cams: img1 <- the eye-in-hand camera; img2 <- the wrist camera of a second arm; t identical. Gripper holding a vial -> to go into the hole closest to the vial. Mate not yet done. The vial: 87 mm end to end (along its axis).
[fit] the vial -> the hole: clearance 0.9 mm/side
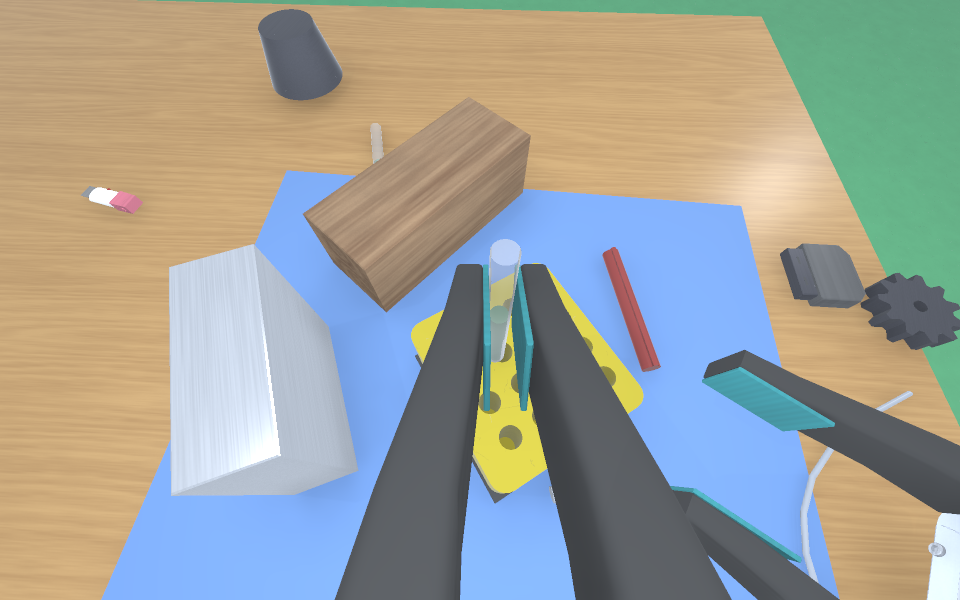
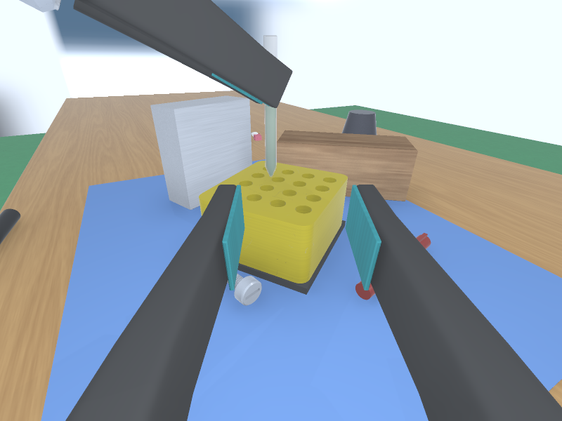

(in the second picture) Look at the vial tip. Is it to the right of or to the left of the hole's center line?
Left
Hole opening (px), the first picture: [501, 352]
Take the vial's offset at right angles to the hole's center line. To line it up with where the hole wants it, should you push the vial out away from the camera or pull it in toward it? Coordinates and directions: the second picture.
Pull in
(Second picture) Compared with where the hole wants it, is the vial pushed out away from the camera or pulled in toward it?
Pushed out
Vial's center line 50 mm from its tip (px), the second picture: [270, 103]
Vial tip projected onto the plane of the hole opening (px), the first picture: [494, 359]
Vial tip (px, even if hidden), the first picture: [494, 358]
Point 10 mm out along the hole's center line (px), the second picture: [278, 166]
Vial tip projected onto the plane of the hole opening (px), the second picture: [271, 178]
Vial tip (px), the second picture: [271, 176]
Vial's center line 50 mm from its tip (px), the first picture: [499, 312]
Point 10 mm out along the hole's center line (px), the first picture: [503, 344]
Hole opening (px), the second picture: [278, 179]
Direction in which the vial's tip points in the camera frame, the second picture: [-0.01, 0.88, 0.48]
